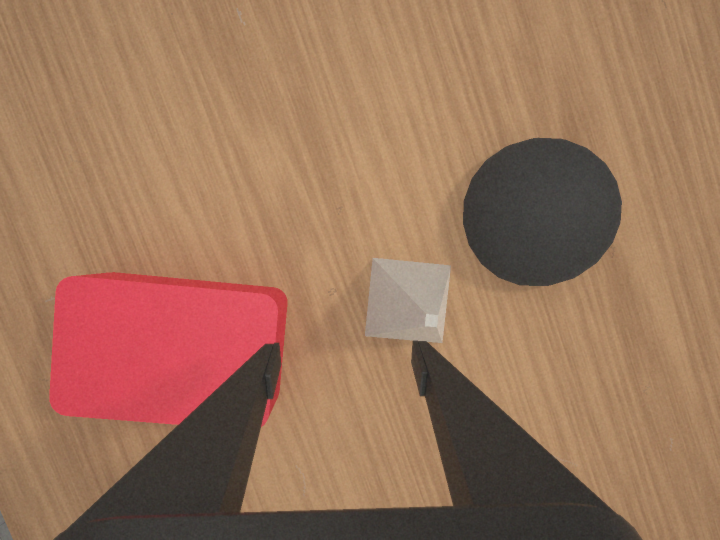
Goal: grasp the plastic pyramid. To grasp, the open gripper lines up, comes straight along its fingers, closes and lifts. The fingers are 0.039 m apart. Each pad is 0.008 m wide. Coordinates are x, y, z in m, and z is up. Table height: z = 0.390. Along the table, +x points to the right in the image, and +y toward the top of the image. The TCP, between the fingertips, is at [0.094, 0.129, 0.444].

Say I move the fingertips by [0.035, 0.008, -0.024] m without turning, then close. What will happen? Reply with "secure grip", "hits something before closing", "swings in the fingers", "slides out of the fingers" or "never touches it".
secure grip
